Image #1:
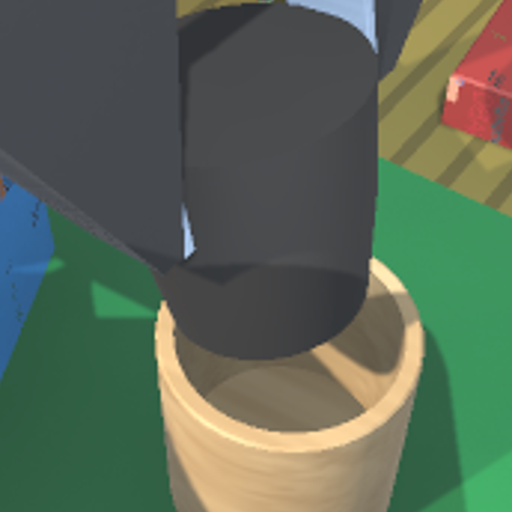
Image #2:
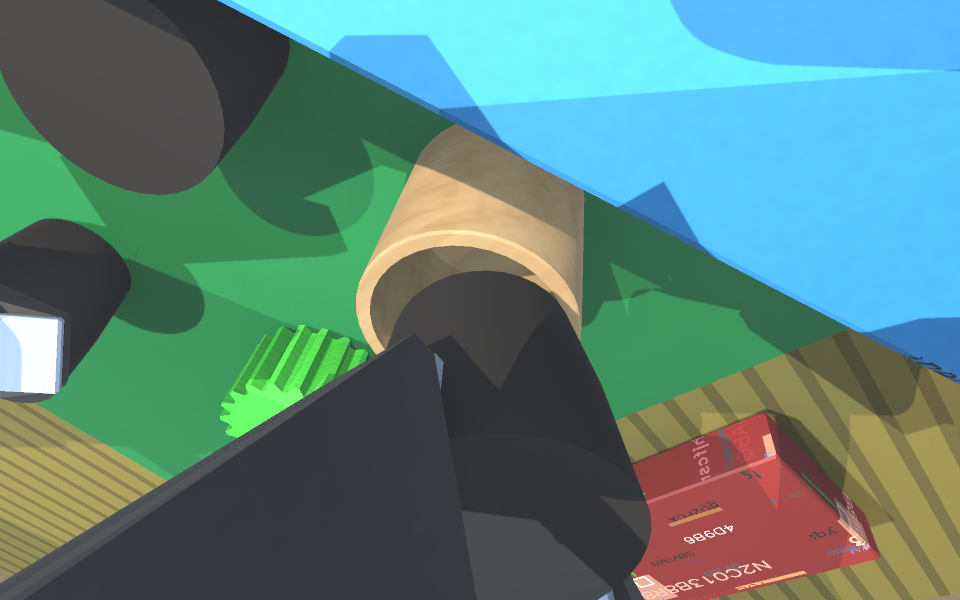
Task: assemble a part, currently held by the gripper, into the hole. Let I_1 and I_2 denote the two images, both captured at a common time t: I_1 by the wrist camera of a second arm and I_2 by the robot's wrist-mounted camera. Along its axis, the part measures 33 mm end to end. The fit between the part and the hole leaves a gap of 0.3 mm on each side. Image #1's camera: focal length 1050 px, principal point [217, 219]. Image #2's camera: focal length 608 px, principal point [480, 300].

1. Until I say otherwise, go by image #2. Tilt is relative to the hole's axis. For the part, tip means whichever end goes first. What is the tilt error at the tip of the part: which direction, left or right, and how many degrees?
Left, 9°
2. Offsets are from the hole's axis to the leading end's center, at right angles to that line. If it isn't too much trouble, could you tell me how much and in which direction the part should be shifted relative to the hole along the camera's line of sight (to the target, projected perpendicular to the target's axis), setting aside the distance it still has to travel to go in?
2.8 mm away from the camera
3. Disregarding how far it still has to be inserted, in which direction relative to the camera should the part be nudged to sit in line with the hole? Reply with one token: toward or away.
away
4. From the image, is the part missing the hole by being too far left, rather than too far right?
No
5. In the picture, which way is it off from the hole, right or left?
right
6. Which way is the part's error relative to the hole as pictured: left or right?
Right
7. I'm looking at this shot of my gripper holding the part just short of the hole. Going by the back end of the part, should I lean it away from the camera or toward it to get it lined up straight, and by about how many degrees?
Away from the camera, 7°
